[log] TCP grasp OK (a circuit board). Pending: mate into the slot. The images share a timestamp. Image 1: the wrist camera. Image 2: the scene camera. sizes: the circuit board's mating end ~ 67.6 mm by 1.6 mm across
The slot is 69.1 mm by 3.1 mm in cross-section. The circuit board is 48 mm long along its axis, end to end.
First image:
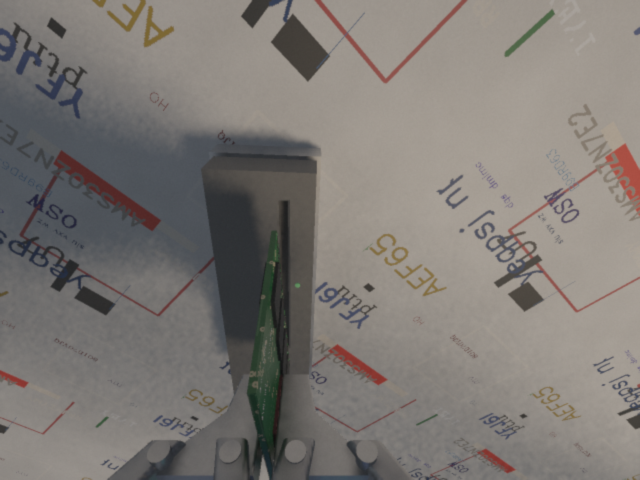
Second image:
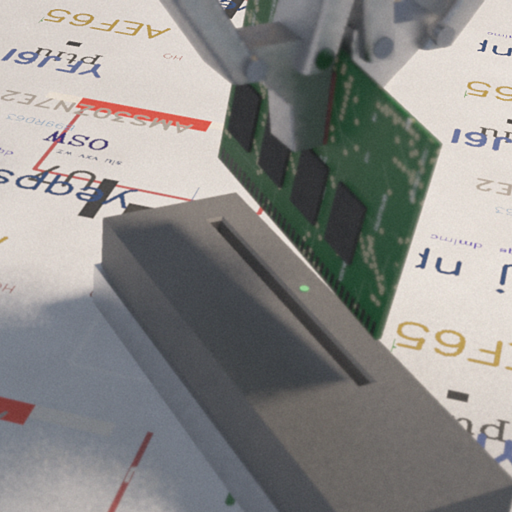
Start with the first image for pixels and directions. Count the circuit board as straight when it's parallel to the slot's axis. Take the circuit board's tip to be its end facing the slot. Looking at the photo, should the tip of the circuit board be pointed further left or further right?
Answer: It should be pointed further right.

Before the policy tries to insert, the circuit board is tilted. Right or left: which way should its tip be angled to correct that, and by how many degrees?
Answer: Right, 2.9 degrees

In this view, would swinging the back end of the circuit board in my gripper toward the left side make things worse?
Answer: No

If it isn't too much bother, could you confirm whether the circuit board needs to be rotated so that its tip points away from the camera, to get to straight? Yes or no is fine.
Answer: Yes

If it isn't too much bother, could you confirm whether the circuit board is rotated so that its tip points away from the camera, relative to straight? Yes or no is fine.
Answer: No

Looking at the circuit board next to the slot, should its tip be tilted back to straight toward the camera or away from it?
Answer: Its tip should be tilted back away from the camera.

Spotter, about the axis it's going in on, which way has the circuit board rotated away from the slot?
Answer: Counterclockwise

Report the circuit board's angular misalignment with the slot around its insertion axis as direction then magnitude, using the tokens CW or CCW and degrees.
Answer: CCW 2.4

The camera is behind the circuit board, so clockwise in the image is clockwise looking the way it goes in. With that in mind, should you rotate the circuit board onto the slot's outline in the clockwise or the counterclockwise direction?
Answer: Rotate it in the clockwise direction.
